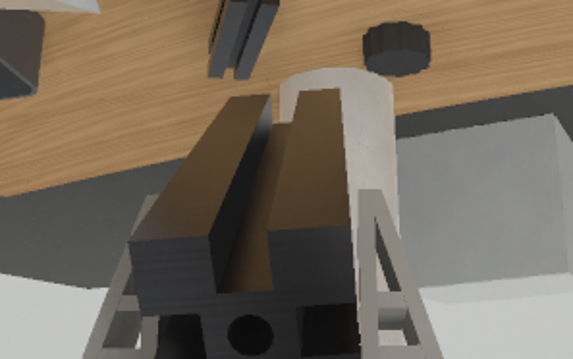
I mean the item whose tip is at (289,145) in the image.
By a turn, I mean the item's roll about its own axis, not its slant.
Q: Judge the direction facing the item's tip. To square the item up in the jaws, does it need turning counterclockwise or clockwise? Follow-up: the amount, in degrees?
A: 3° counterclockwise
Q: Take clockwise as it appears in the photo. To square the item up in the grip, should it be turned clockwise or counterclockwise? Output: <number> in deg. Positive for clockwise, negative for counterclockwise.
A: 3
